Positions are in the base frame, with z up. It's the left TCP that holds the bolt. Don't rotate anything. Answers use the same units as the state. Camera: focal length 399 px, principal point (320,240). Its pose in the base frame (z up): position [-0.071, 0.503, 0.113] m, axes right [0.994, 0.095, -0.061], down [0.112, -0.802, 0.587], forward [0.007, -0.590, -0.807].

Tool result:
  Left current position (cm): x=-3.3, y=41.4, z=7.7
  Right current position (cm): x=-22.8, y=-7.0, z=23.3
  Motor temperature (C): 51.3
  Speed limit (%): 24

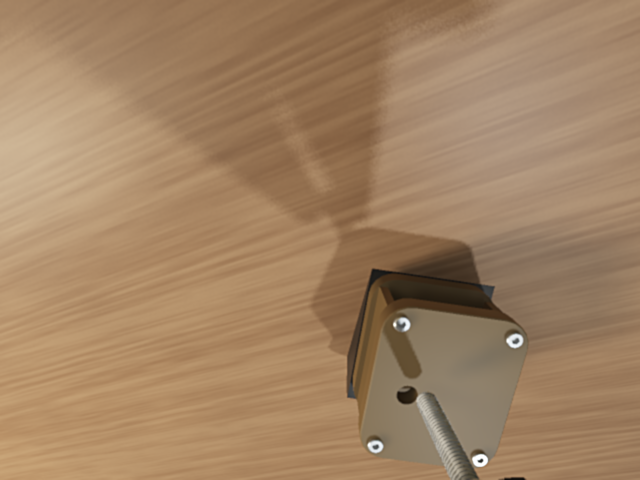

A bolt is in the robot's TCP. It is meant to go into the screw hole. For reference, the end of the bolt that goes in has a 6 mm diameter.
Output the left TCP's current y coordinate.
41.4 cm
